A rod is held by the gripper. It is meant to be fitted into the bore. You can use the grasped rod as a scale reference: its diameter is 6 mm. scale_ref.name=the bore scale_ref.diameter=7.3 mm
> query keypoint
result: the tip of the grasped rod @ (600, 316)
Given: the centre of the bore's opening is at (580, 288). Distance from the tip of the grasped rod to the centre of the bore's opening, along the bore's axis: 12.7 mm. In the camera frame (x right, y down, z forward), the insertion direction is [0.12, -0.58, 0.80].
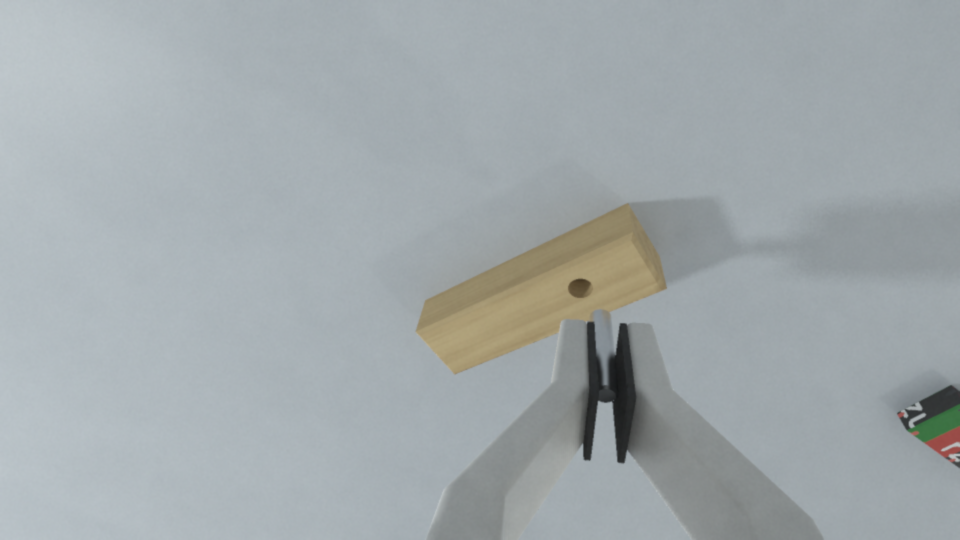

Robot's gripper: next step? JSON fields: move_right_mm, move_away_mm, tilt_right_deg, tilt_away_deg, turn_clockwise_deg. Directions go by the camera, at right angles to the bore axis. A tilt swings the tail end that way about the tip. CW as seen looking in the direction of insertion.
{"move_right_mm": -5.2, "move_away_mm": -0.2, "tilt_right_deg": 0, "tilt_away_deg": 0, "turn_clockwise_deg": 0}
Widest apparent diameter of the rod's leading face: 17 px
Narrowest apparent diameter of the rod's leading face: 13 px
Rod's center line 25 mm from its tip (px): (604, 382)
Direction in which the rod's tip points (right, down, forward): [0.12, -0.58, 0.80]
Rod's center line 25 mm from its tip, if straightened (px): (605, 382)
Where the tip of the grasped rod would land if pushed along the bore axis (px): (598, 288)
